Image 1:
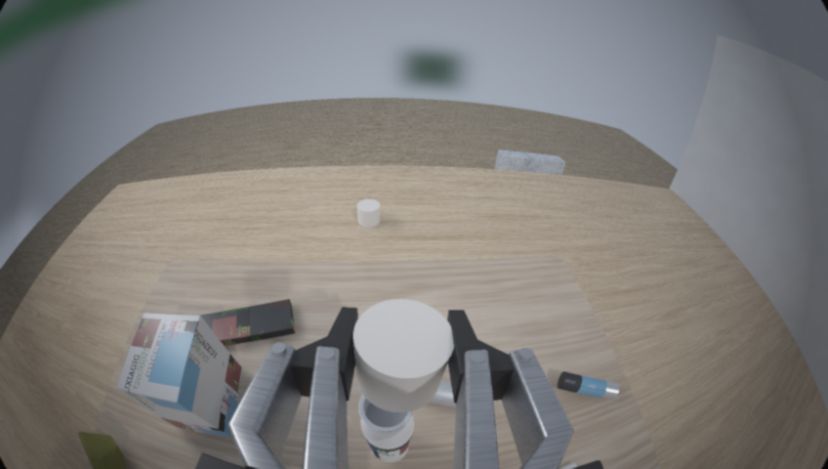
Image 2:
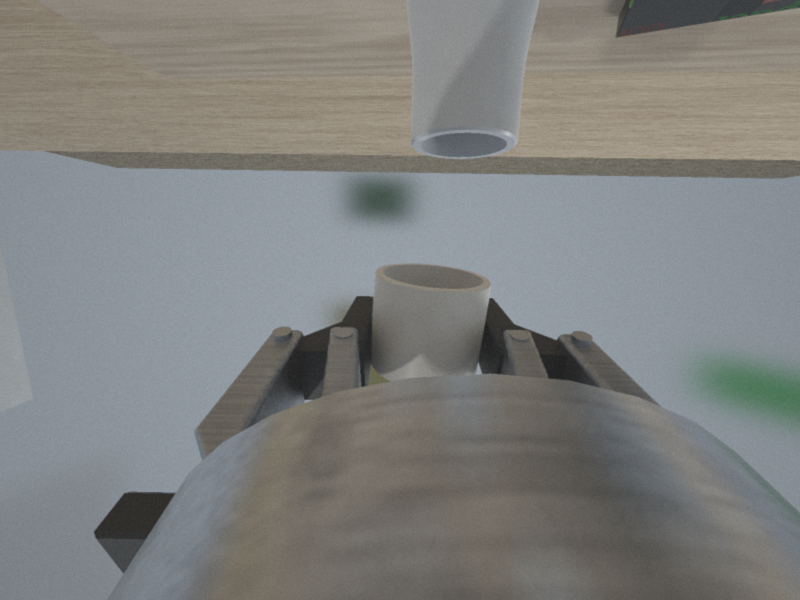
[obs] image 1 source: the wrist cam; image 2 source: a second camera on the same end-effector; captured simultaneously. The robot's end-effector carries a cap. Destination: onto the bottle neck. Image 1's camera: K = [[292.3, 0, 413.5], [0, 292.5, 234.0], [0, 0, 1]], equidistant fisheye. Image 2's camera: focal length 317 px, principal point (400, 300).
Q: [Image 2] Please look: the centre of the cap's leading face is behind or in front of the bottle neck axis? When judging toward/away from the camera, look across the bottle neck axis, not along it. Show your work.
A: Image 2: leading end at (432, 274), bottle neck at (462, 146)
Image 1: leading end at (398, 375), bottle neck at (385, 406)
Let g be the gap along the axis, d the offset away from image 2's camera, and s the offset to the right in image 2
s ≈ -6.0 mm
In image 2 it looks 32.5 mm out along the axis: 0.97 g + 0.25 d + 0.01 s = 32.5
In image 1 it looks 12.2 mm out along the axis: 0.3 g + 0.96 d - 0.01 s = 12.2
Solving: g = 33.0 mm, d = 2.3 mm
Answer: behind
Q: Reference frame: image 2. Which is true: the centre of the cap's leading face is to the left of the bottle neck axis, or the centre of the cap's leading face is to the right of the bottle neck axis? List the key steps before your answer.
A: Leading end at (432, 274), bottle neck at (462, 146)
Gap along the axis ≈ 33.0 mm
Pushed straight on, it lands at (438, 149)
Its miss has a component of 23.4 px to the left
Scale that way ≈ 3.93 px/mm
Offset = 23.4 / 3.93 = 6.0 mm
Answer: left
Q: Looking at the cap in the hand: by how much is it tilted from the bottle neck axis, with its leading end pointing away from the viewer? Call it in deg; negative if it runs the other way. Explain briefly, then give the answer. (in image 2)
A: If it were straight, the cap would be seen about 96° from end-on
It's seen about 102° from end-on
Its back end leans 102 - 96 = 6° away from the viewer, so its leading end points toward the viewer
Answer: -6
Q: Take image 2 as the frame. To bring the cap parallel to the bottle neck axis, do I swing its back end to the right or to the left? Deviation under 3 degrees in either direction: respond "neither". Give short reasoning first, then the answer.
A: Leading end at (432, 274)
20 mm back along its center line: (425, 339)
If it were straight, that would be at (429, 342)
The difference has a component of 4.5 px to the left
At about 3.37 px/mm, that's 4.5 / 3.37 = 1.3 mm
Its back end leans asin(1.3 / 20) = 4° that way, so its leading end points to the right
Answer: right
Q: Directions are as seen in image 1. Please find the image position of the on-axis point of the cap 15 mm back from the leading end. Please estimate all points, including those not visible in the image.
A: (401, 354)
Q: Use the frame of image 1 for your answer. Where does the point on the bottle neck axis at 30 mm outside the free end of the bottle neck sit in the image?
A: (383, 385)
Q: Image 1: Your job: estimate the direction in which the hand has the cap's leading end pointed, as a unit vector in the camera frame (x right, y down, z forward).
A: [-0.11, 0.84, 0.54]
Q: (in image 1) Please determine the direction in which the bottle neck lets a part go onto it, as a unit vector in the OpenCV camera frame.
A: [-0.06, 0.78, 0.63]
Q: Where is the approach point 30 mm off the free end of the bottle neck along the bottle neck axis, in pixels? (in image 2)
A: (455, 265)
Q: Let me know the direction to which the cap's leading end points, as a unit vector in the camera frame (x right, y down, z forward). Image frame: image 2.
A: [0.08, -0.95, -0.30]
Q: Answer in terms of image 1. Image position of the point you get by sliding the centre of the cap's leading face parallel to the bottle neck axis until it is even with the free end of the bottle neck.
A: (397, 401)
